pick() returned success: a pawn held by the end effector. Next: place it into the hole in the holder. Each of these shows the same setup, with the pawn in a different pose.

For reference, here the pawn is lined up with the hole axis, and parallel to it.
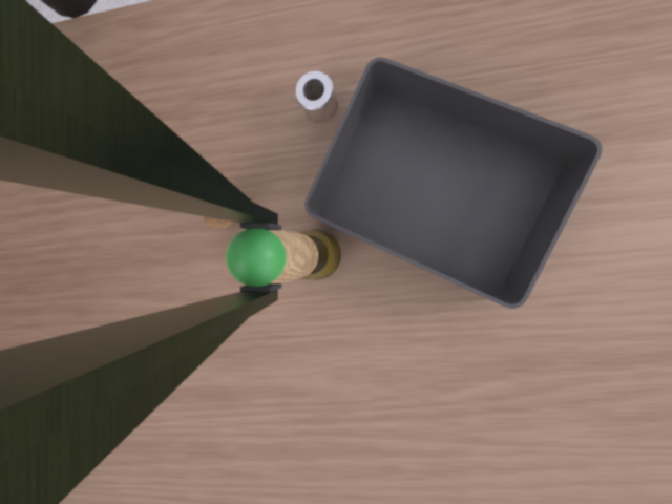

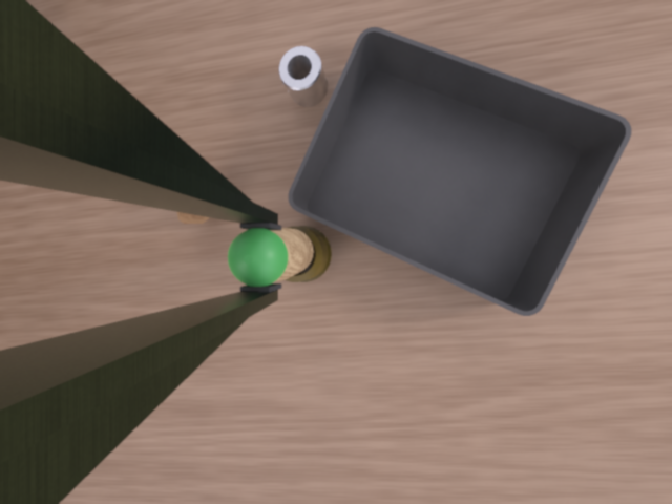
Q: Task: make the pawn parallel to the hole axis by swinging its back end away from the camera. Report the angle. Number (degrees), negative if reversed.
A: 4

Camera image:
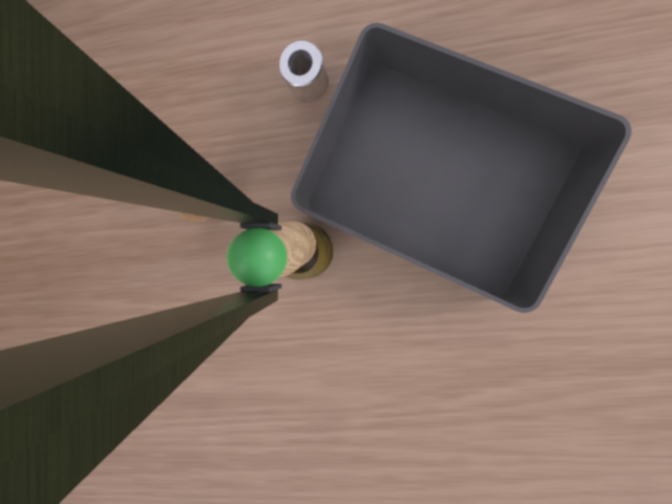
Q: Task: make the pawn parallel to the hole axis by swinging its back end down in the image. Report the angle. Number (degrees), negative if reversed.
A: -4
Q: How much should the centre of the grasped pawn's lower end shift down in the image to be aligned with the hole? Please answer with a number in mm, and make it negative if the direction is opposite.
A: 5.7

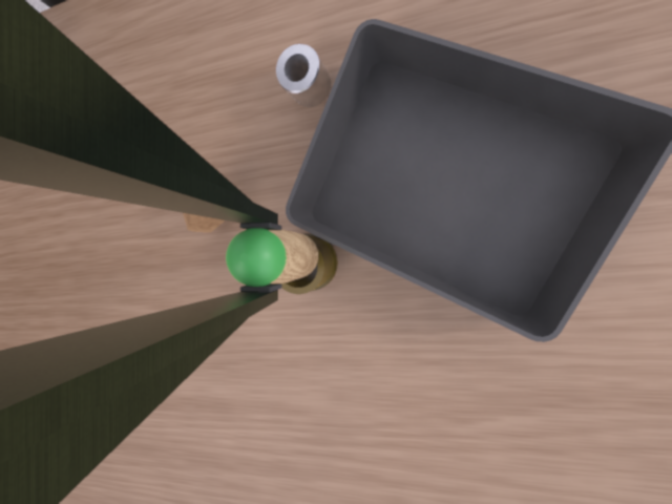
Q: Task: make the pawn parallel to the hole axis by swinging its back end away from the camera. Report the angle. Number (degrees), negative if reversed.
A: 8
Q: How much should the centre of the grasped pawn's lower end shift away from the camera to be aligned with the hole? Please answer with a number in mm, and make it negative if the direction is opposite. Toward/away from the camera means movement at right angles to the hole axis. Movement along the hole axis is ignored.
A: 3.2

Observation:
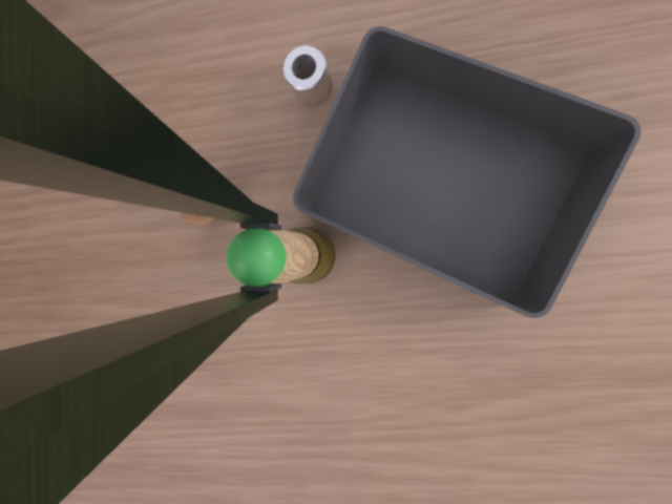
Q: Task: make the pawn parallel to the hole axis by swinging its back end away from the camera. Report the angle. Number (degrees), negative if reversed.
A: 0
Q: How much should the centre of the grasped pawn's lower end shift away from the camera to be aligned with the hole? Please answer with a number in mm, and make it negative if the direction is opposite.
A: 0.0

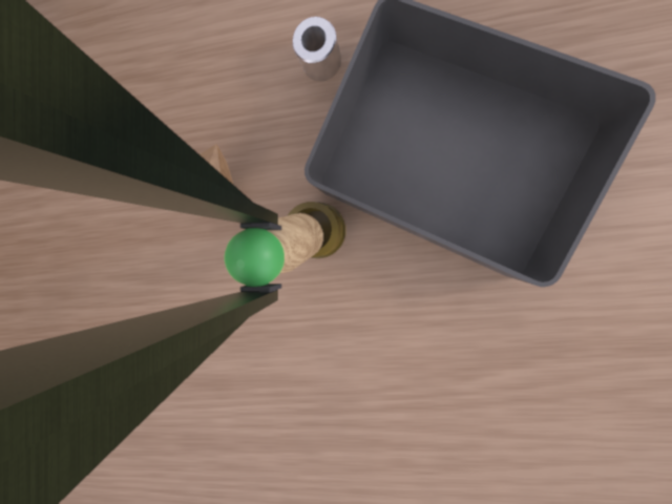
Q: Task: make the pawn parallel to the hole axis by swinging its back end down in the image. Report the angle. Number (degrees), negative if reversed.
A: -9
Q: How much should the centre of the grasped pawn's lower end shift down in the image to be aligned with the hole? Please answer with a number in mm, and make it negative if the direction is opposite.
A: -4.1

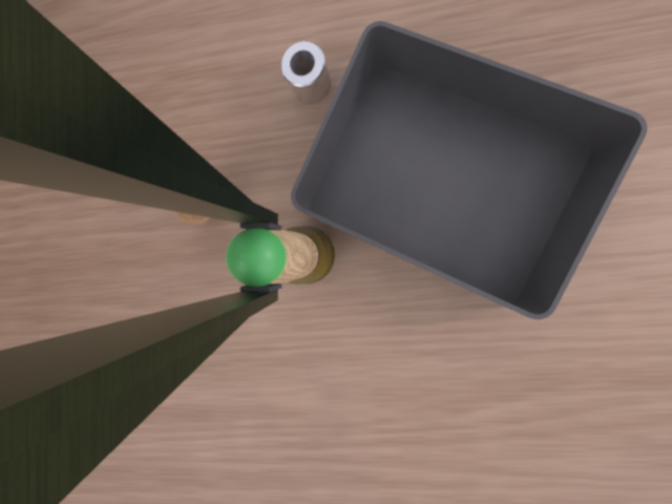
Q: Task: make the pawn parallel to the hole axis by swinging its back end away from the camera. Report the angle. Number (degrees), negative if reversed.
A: 0
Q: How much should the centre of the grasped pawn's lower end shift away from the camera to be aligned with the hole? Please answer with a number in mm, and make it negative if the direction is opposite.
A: 0.1

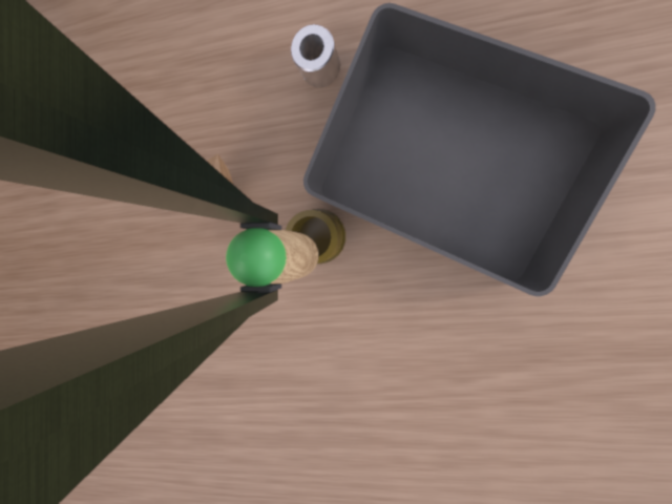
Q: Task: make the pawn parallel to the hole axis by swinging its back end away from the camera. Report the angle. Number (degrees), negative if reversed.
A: 3
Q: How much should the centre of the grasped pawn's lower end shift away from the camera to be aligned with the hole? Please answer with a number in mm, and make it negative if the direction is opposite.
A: -6.7
